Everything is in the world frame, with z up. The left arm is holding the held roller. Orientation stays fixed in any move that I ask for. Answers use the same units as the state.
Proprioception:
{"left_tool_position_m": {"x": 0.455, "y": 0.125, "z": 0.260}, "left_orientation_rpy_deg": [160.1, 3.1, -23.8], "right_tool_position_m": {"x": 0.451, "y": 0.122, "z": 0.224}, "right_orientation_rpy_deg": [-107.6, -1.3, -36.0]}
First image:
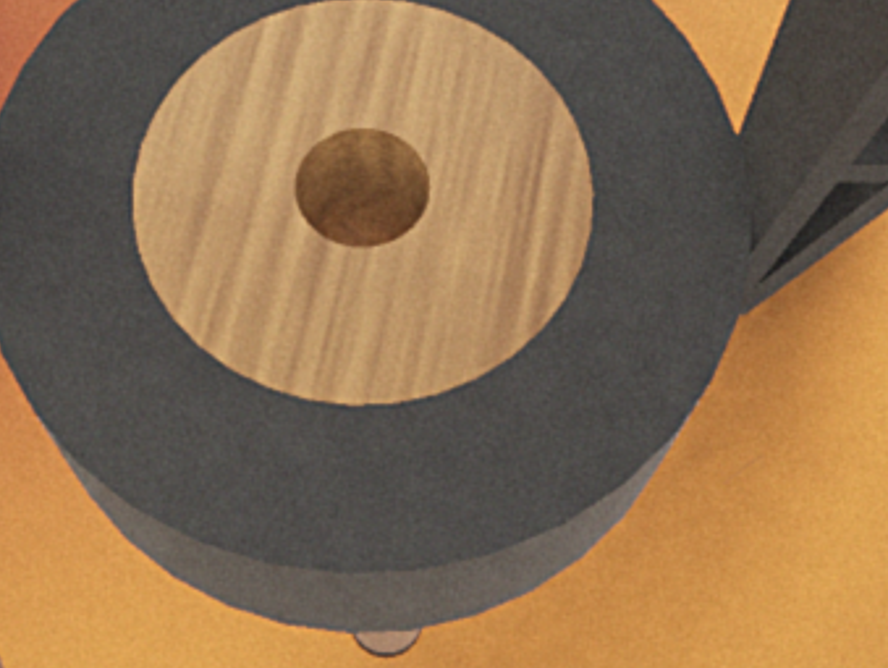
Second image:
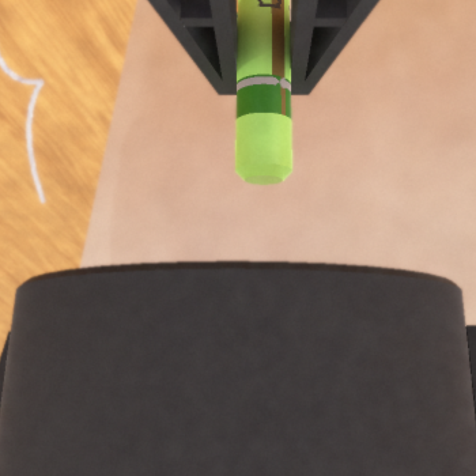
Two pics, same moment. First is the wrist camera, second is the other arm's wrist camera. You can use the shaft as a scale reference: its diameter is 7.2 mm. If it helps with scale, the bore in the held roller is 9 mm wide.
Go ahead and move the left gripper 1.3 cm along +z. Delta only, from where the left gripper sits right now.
{"x": 0.000, "y": 0.000, "z": 0.013}
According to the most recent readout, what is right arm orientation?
[-107.6, -1.3, -36.0]
